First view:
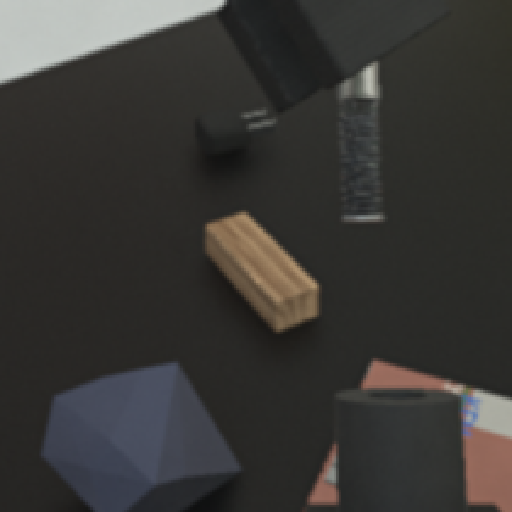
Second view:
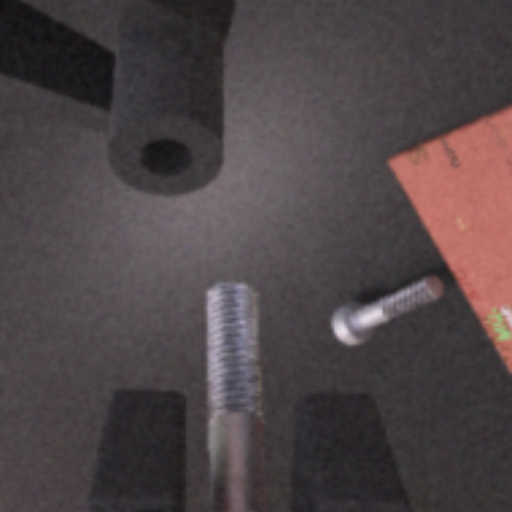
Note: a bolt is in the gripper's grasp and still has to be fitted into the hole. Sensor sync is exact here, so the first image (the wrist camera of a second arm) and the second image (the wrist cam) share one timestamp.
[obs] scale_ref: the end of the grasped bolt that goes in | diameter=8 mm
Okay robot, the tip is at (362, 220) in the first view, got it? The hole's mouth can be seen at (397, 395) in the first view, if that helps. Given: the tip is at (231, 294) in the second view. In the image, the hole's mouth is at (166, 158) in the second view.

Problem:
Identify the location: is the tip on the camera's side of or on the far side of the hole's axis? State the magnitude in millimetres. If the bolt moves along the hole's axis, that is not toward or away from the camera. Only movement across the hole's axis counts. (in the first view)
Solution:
Far side, 10.1 mm
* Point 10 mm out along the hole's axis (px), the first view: (394, 330)
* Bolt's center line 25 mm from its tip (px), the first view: (358, 87)
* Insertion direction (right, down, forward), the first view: [0.01, 0.97, -0.26]
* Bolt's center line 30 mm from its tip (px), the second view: (237, 472)
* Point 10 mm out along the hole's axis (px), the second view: (164, 202)
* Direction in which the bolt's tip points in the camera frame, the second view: [0.00, -0.88, 0.48]
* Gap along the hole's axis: 28.6 mm
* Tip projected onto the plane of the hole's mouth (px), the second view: (229, 158)
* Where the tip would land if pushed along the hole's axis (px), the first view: (368, 387)
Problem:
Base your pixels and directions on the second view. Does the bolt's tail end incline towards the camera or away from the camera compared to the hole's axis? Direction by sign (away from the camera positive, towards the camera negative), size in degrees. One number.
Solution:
+1
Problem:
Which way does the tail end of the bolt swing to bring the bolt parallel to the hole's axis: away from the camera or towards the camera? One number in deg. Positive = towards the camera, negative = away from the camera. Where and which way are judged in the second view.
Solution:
+1
